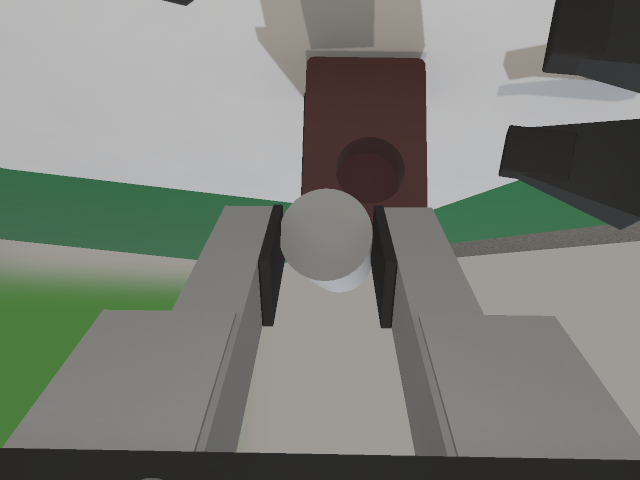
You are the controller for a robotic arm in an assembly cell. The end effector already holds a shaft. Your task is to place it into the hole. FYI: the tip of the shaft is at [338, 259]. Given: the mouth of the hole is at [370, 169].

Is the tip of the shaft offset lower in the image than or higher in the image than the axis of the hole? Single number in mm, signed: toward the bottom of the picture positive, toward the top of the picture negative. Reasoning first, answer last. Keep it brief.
Tip at [338, 259], hole at [370, 169]
Gap along the axis ≈ 2.6 mm
Pushed straight in, it lands at [338, 260]
Its miss has a component of 90.3 px toward the bottom of the picture
Scale that way ≈ 2.74 px/mm
Offset = 90.3 / 2.74 = 33.0 mm
Answer: 33.0
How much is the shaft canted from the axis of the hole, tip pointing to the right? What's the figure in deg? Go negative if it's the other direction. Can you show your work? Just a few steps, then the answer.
Tip at [338, 259]
30 mm back along its center line: [331, 245]
If it were straight, that would be at [341, 246]
The difference has a component of 10.1 px to the left
At about 3.56 px/mm, that's 10.1 / 3.56 = 2.8 mm
Its back end leans asin(2.8 / 30) = 5° that way, so its tip points to the right
Answer: 5
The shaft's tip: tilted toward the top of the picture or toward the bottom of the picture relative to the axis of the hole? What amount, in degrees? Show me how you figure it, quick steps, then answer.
Tip at [338, 259]
30 mm back along its center line: [331, 245]
If it were straight, that would be at [341, 246]
The difference has a component of 0.5 px toward the top of the picture
At about 3.52 px/mm, that's 0.5 / 3.52 = 0.1 mm
Its back end leans asin(0.1 / 30) = 0° that way
Answer: 0°
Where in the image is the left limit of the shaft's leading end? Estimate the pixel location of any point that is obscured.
[306, 259]
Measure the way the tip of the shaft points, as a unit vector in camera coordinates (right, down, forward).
[0.11, 0.17, 0.98]
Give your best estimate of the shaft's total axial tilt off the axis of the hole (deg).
5°
